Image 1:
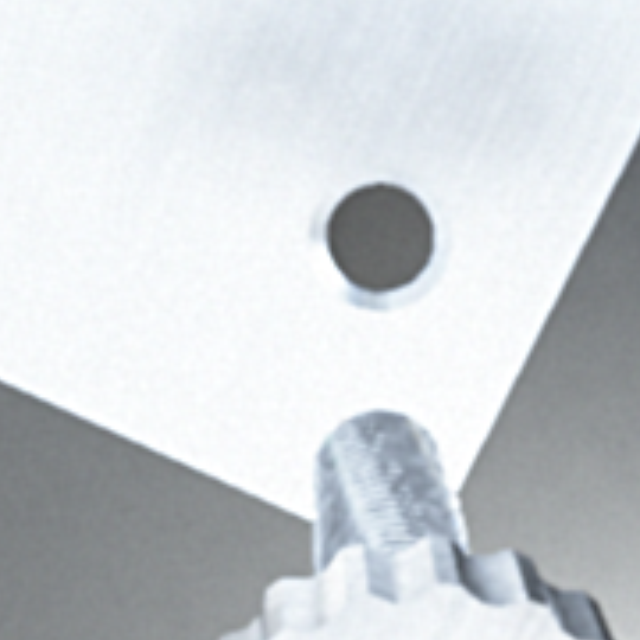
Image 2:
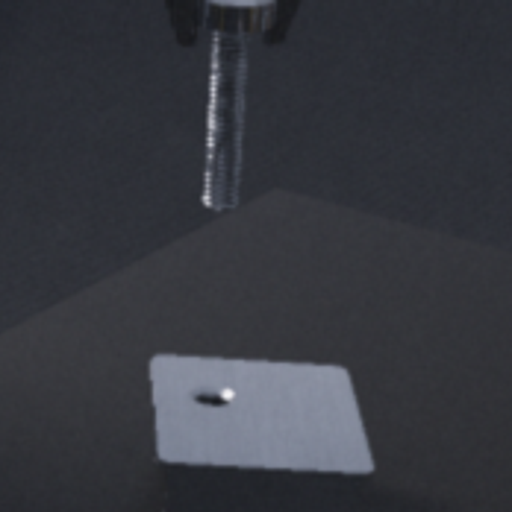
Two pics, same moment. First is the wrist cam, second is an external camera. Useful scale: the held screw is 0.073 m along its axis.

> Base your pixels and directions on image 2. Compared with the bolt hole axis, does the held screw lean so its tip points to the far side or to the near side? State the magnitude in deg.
Far side, 2°

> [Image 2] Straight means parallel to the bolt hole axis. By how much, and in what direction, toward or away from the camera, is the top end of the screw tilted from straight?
2° toward the camera

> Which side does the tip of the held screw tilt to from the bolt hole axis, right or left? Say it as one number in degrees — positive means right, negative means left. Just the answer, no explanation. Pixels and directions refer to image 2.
2

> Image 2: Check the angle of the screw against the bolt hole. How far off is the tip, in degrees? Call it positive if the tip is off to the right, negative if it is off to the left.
+2°

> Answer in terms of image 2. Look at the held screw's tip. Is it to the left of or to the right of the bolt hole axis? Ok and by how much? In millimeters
Left, 3 mm

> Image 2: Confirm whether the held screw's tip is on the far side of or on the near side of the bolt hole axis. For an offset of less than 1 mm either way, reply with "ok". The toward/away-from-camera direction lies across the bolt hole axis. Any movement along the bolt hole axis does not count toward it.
Far side

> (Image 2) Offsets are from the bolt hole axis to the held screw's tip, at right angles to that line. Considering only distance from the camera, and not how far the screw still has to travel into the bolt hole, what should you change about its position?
Move it closer to the camera

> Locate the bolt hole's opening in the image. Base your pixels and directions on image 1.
(380, 240)

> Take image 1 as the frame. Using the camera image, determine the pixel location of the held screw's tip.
(379, 469)

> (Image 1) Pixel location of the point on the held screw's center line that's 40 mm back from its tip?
(402, 626)

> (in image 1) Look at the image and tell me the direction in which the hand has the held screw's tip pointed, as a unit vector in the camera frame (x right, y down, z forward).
[-0.06, -0.32, 0.95]

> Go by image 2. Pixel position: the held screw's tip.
(220, 203)

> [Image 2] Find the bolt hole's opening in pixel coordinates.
(212, 396)

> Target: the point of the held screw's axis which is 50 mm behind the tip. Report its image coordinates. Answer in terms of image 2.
(229, 62)

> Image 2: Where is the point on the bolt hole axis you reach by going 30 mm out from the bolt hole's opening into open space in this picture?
(218, 321)

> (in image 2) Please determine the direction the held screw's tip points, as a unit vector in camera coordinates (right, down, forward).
[-0.09, 0.81, 0.58]

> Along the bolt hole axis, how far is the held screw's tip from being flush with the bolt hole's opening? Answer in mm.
72 mm

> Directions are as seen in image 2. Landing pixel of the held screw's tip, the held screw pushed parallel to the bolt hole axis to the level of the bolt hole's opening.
(204, 388)

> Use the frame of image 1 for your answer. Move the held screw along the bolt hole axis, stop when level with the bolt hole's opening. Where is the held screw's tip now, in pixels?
(377, 295)
